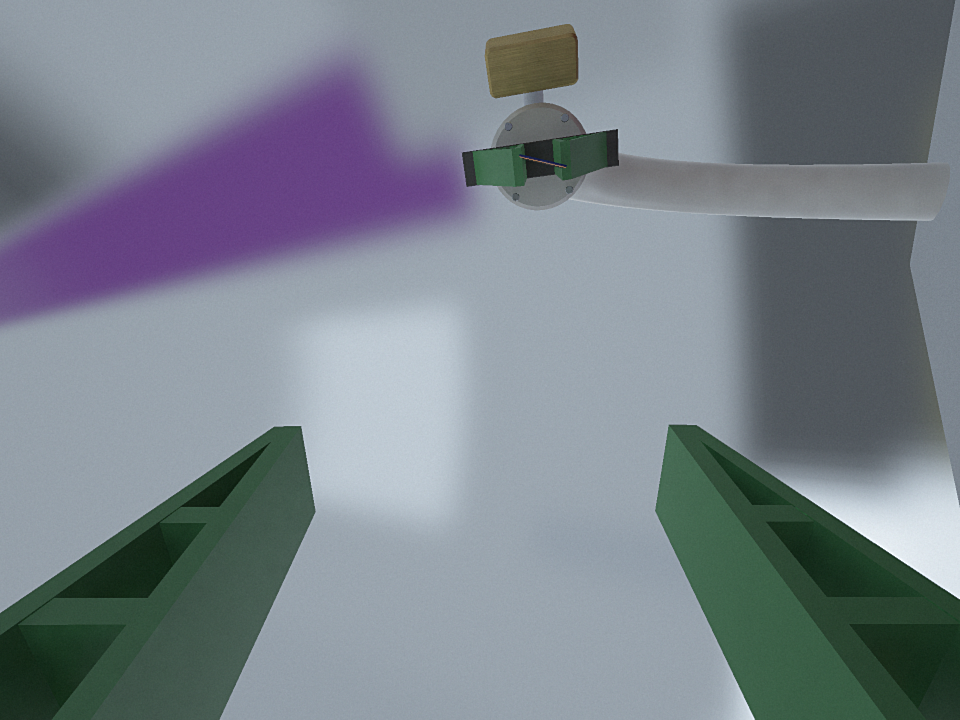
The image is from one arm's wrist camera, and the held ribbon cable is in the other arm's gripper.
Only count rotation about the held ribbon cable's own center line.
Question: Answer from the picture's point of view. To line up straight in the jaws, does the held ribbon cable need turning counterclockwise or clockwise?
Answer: counterclockwise
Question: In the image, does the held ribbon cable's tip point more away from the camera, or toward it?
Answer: toward
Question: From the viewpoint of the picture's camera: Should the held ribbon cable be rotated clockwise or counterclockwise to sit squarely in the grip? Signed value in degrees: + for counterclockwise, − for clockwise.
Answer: 20
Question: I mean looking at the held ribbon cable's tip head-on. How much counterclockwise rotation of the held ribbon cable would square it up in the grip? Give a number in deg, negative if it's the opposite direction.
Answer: 20
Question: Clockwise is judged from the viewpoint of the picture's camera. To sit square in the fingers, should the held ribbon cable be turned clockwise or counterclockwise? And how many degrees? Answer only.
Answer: counterclockwise, 20°
